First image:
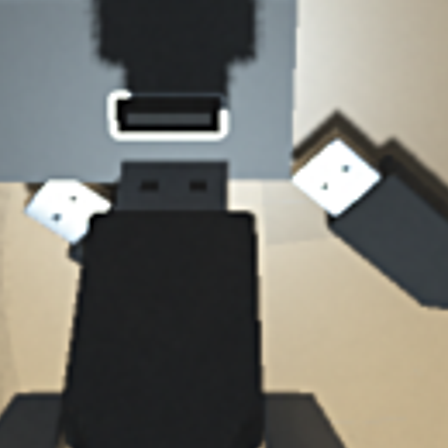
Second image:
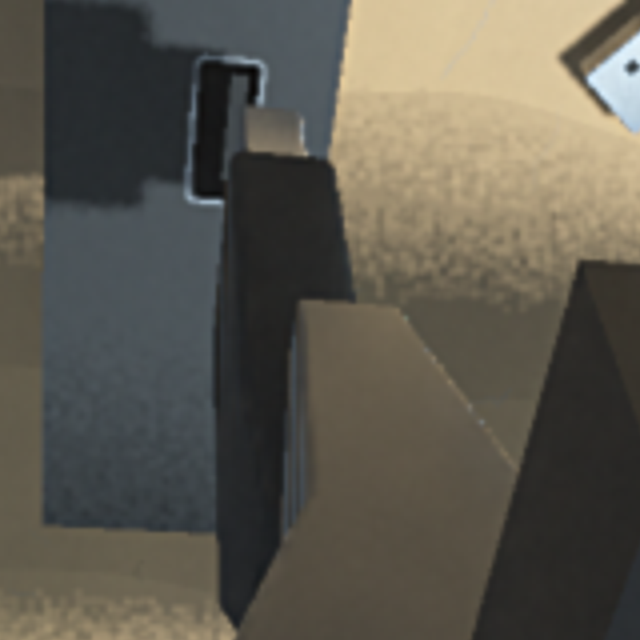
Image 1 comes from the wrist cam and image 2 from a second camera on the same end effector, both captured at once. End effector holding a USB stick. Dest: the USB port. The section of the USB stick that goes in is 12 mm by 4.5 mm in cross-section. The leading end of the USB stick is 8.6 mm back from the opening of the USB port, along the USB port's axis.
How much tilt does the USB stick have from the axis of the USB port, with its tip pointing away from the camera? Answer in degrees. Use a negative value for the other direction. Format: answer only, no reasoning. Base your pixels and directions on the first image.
0

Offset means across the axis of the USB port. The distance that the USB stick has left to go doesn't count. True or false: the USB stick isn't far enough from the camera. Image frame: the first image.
False
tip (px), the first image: [175, 175]
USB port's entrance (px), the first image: [168, 115]
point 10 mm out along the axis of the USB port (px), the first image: [166, 161]
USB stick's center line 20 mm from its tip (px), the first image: [170, 283]
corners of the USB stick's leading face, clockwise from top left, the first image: [121, 158], [229, 158], [229, 192], [123, 192]
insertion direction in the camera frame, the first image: [-0.01, -0.64, 0.77]
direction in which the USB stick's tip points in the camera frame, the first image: [0.00, -0.64, 0.77]
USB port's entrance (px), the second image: [224, 133]
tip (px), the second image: [263, 176]
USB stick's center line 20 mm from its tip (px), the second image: [275, 321]
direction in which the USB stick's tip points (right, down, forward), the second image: [-0.10, -0.69, 0.72]
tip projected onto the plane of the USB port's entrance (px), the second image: [259, 126]
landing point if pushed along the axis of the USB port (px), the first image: [177, 136]
